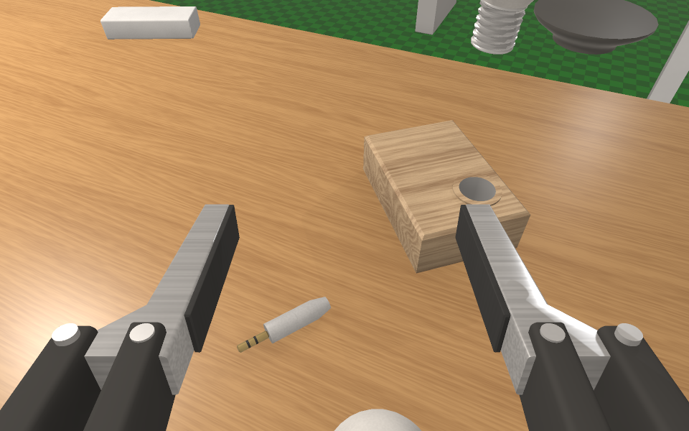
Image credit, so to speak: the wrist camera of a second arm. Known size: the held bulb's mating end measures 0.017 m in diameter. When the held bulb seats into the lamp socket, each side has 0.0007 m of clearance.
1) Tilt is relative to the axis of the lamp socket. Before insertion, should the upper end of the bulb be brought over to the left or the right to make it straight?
left
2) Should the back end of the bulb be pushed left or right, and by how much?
Left, 3°
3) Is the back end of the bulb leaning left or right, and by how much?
Right, 3°
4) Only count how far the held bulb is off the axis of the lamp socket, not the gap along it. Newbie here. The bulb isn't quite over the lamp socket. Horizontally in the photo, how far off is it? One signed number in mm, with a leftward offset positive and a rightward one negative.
+9 mm
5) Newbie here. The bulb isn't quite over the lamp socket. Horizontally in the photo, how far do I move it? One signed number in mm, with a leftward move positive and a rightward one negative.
-9 mm
